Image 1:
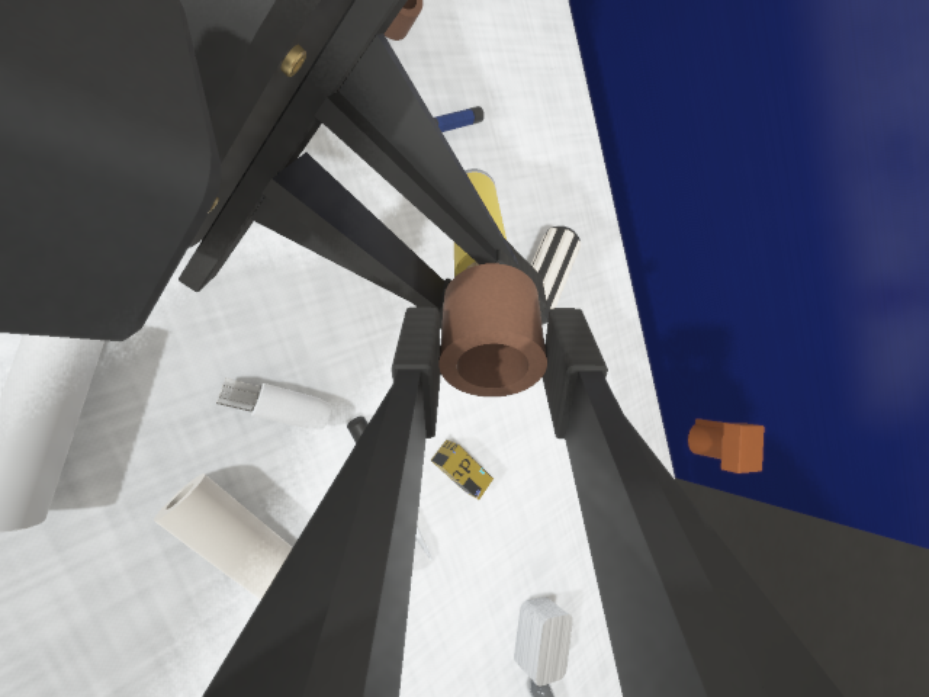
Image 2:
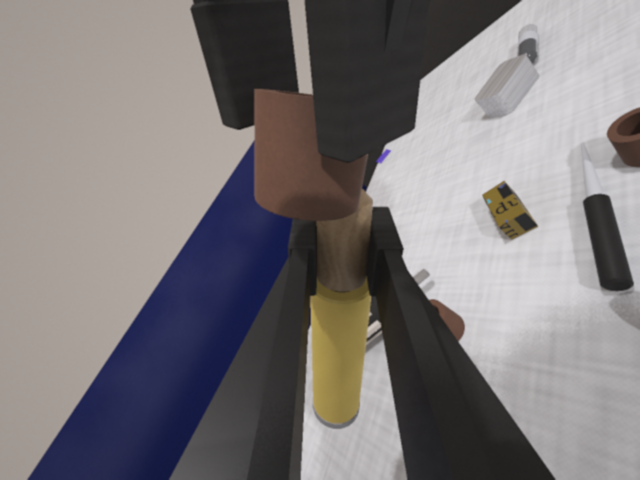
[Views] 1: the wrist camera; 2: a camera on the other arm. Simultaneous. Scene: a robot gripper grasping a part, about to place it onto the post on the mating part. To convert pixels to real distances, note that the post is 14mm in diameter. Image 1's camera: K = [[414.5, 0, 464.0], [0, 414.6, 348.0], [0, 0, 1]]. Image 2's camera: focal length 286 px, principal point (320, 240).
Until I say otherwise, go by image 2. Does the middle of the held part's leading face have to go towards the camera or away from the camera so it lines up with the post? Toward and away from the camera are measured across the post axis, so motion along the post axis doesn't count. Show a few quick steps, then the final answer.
Image 2: leading end at (307, 199), post at (344, 191)
Image 1: leading end at (490, 300), post at (491, 336)
Let g be the gap along the axis, d the offset away from image 2's camera, and s the offset to the right in image 2
s ≈ -8.5 mm
In image 2 it looks -1.9 mm out along the axis: 0.94 g + 0.33 d + 0.02 s = -1.9
In image 1 it looks 0.9 mm across the axis (right is positive): 0.59 d - 0.81 s = 0.9
Solving: g = 1.7 mm, d = -10.1 mm
Final answer: away

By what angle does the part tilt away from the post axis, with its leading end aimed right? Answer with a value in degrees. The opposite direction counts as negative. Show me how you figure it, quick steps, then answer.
Leading end at (307, 199)
10 mm back along its center line: (311, 151)
If it were straight, that would be at (306, 151)
The difference has a component of 5.5 px right
At about 5.1 px/mm, that's 5.5 / 5.1 = 1.1 mm
Its rear end leans asin(1.1 / 10) = 6° that way, so its leading end points left
Final answer: -6

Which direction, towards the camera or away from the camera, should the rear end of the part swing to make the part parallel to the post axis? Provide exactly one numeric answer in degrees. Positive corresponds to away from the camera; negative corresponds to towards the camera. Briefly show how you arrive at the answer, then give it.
If it were straight, the part would be seen about 69° from end-on
It's seen about 70° from end-on
Its rear end leans 70 - 69 = 1° away from the camera, so its leading end points towards the camera
Final answer: -1
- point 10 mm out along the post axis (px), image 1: (495, 364)
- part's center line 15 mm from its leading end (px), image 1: (492, 349)
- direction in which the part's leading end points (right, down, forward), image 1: [0.02, -0.76, 0.65]
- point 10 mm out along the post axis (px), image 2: (346, 150)
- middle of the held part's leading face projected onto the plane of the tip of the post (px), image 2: (307, 207)
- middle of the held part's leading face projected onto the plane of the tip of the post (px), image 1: (490, 295)
